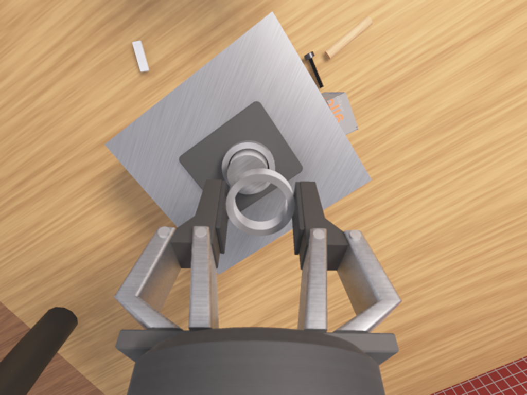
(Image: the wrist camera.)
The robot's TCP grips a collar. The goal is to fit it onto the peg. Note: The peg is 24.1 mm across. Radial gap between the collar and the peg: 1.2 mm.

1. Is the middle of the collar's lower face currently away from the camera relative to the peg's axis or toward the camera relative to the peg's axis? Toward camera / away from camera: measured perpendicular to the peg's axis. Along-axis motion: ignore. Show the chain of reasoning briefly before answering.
Leading end at (260, 199), peg at (247, 175)
Gap along the axis ≈ 24.7 mm
Pushed straight on, it lands at (260, 184)
Its miss has a component of 9.0 px away from the camera
Scale that way ≈ 1.62 px/mm
Offset = 9.0 / 1.62 = 5.6 mm
Answer: away
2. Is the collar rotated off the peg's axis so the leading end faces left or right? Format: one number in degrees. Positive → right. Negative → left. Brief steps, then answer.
Leading end at (260, 199)
10 mm back along its center line: (260, 207)
If it were straight, that would be at (260, 206)
The difference has a component of 0.1 px left
At about 2.06 px/mm, that's 0.1 / 2.06 = 0.0 mm
Its tail end leans asin(0.0 / 10) = 0° that way
Answer: 0
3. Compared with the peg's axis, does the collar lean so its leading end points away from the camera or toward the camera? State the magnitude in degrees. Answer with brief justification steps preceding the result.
Leading end at (260, 199)
10 mm back along its center line: (260, 207)
If it were straight, that would be at (260, 206)
The difference has a component of 1.4 px away from the camera
At about 1.91 px/mm, that's 1.4 / 1.91 = 0.7 mm
Its tail end leans asin(0.7 / 10) = 4° that way, so its leading end points toward the camera
Answer: toward, 4 deg
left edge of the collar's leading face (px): (227, 197)
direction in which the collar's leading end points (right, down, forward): [0.00, -0.41, 0.91]
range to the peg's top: 17.4 cm
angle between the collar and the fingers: 25 deg
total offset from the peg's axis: 9.6 mm
